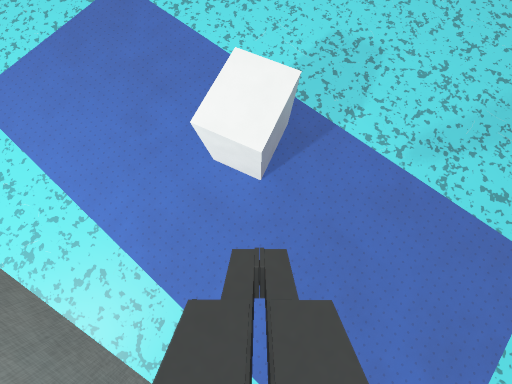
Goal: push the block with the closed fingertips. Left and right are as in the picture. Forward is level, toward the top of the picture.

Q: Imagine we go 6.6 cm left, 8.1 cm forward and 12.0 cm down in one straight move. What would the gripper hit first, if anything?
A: The table
